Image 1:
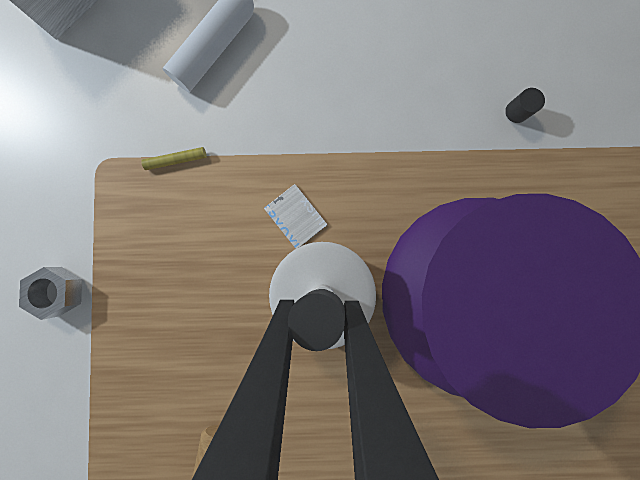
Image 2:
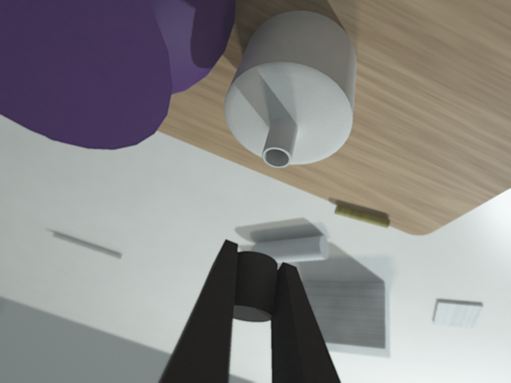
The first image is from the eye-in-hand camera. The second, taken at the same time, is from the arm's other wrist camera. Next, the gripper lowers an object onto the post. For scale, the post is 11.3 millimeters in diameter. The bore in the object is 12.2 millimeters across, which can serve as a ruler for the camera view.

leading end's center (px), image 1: [321, 313]
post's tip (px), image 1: [323, 299]
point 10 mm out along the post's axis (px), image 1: [323, 302]
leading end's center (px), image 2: [253, 261]
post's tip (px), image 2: [276, 158]
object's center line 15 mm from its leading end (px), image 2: [246, 312]
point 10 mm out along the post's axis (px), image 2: [271, 178]
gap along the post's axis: 42.2 mm
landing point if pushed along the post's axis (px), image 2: [278, 159]
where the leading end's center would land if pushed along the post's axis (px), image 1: [320, 298]
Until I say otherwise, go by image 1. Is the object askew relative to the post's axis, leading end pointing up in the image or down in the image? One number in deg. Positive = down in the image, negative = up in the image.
0
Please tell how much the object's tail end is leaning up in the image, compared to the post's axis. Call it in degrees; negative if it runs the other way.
0
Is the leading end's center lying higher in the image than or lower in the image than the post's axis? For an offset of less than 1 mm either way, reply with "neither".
neither
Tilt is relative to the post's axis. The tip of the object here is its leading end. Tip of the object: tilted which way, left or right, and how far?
5° to the right
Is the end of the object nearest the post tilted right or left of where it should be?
right
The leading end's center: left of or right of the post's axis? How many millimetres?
left, 1.0 mm
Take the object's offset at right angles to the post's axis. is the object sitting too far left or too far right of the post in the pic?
too far left
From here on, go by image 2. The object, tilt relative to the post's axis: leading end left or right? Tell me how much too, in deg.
left, 5 degrees
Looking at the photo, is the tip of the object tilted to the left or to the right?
To the left.
